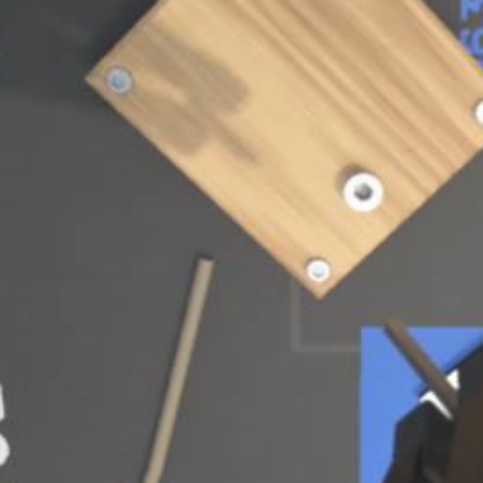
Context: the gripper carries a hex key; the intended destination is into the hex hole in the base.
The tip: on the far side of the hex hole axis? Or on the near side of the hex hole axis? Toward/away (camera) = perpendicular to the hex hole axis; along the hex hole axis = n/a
far side
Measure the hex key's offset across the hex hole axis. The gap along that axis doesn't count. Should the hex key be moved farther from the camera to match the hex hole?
No
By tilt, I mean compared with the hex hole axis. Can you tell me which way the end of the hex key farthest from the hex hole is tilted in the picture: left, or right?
Right
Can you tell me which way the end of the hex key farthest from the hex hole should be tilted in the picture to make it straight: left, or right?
Left
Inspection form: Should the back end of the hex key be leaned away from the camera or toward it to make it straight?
The back end should be leaned 4° toward the camera.
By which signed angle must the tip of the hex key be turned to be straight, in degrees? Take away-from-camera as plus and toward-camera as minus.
+4°
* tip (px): x=391, y=326
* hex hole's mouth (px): x=363, y=192
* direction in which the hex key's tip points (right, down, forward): [-0.36, -0.37, 0.86]
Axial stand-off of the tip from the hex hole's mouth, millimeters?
Unclear from nearly end-on: probably 44 to 67 mm. A look from the side would help.
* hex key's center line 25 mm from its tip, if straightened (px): x=397, y=389
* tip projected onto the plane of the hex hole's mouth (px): x=384, y=235
